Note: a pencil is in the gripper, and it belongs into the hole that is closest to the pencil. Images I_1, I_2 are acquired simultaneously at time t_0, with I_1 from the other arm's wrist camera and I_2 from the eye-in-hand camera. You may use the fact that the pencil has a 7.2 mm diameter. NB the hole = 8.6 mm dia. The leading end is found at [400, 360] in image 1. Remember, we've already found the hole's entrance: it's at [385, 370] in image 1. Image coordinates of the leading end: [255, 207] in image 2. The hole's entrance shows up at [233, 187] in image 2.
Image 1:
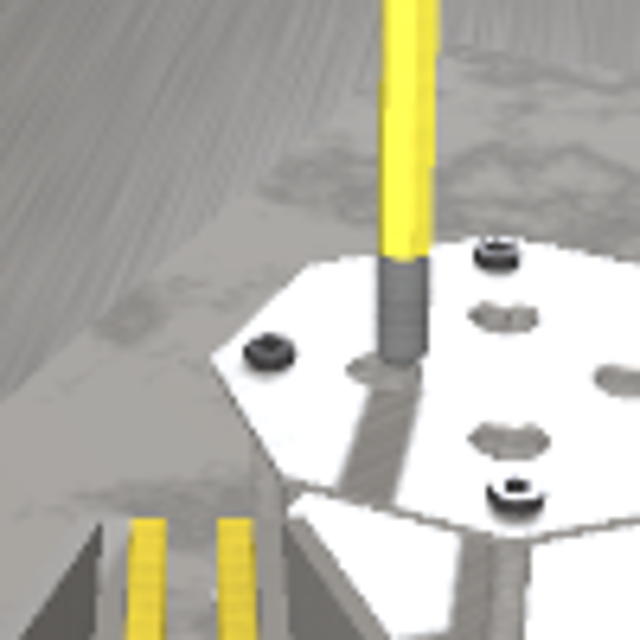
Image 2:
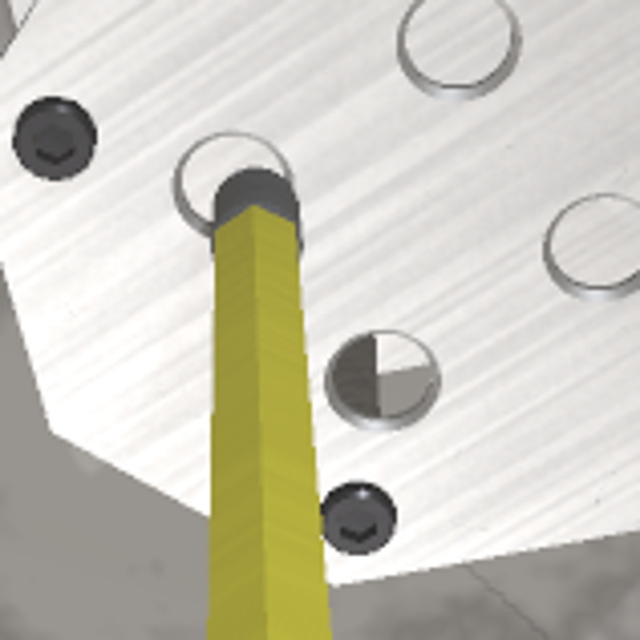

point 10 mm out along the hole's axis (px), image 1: [387, 302]
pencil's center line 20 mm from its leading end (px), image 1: [404, 208]
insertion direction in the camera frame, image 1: [0.02, 0.83, 0.56]
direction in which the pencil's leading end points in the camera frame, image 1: [0.02, 0.93, 0.38]
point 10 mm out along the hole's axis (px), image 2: [231, 240]
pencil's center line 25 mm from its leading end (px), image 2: [258, 284]
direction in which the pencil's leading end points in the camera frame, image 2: [-0.02, -0.37, 0.93]
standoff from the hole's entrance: 1.9 mm
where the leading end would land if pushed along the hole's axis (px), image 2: [255, 197]
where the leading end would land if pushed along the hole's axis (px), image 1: [400, 373]

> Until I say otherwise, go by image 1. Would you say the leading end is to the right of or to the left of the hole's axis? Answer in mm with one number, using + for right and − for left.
+2.0

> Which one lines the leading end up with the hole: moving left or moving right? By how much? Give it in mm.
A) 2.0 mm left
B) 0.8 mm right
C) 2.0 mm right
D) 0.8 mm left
A

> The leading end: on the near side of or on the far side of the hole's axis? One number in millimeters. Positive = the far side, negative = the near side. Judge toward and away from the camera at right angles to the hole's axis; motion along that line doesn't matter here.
-0.5

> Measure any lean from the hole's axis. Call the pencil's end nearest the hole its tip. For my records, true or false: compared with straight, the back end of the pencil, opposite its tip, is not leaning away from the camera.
False

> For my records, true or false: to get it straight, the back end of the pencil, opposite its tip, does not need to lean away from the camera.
True
